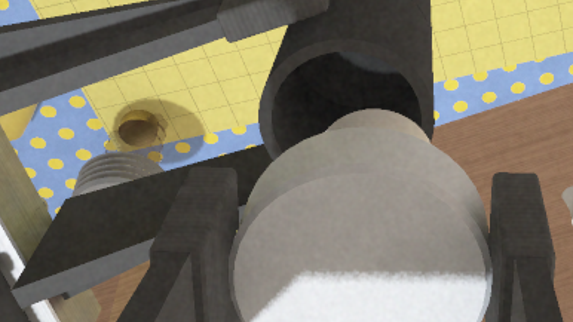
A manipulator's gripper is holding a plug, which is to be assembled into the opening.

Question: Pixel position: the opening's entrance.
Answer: [346, 120]

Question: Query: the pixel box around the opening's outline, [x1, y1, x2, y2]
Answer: [271, 51, 421, 185]

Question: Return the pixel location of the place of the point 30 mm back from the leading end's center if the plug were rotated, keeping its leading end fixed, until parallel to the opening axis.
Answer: [365, 265]

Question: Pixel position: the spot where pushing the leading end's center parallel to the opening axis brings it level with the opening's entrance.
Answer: [377, 137]

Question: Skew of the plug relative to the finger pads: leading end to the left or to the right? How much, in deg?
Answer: 0 degrees

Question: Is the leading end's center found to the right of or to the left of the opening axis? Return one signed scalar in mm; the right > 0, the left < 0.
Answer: 6

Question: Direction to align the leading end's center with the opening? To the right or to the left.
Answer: Left

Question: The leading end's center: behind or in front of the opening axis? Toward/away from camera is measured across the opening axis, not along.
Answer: Behind

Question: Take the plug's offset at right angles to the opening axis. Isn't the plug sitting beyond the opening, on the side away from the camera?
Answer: Yes

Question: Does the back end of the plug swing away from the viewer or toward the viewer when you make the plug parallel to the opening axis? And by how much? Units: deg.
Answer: Away, 1 degree

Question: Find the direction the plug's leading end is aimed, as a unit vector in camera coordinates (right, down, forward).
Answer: [-0.02, -0.34, 0.94]

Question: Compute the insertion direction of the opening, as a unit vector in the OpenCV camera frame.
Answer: [-0.04, -0.35, 0.93]

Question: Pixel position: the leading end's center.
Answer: [375, 163]

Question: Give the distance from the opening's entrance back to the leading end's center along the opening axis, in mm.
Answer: 10 mm

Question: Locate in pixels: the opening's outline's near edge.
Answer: [355, 52]

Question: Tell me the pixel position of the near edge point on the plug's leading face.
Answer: [382, 109]

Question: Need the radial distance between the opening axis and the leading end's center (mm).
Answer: 7 mm

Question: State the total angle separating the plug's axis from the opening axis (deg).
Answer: 1 degree
